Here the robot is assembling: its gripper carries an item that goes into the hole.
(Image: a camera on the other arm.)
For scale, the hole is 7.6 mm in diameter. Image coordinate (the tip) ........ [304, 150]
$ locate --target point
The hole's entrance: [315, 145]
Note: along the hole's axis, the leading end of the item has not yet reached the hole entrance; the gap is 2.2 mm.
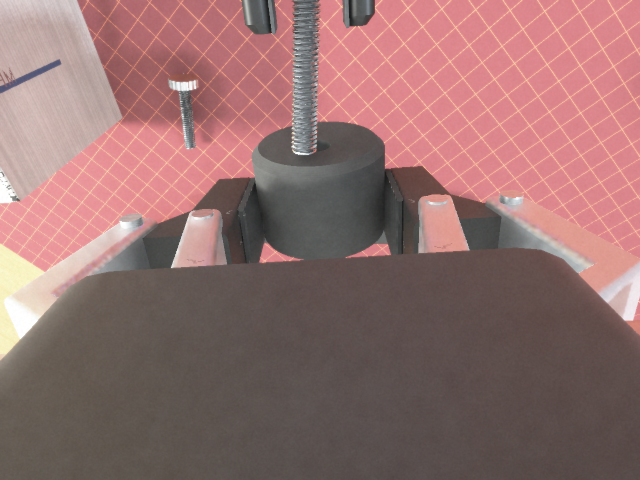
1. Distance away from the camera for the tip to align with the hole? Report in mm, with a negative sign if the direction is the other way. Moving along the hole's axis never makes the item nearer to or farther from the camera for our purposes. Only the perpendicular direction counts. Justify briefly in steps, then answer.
Tip at [304, 150], hole at [315, 145]
Gap along the axis ≈ 2.2 mm
Pushed straight in, it lands at [304, 159]
Its miss has a component of 12.5 px toward the camera
Scale that way ≈ 1.59 px/mm
Offset = 12.5 / 1.59 = 7.9 mm
Answer: 7.9

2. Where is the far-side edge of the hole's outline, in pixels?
[315, 140]

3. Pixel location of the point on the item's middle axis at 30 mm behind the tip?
[306, 8]

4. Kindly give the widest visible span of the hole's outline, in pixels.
30 px

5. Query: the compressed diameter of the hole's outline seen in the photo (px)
11 px

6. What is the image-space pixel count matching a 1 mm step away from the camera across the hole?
1.5

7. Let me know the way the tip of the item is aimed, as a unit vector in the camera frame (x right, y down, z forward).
[-0.03, 0.83, 0.56]

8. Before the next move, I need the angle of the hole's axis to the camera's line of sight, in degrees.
68°
